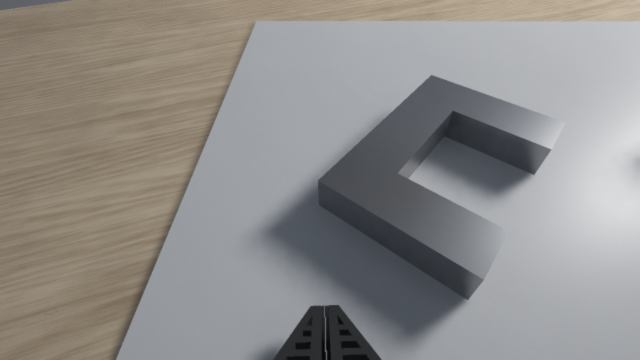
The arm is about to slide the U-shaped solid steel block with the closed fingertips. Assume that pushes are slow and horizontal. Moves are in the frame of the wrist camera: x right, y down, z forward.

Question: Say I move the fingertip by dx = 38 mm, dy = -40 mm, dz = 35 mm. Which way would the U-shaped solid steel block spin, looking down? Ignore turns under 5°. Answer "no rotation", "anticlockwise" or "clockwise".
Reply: no rotation

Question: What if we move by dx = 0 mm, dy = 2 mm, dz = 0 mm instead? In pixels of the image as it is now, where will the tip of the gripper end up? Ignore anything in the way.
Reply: [323, 323]
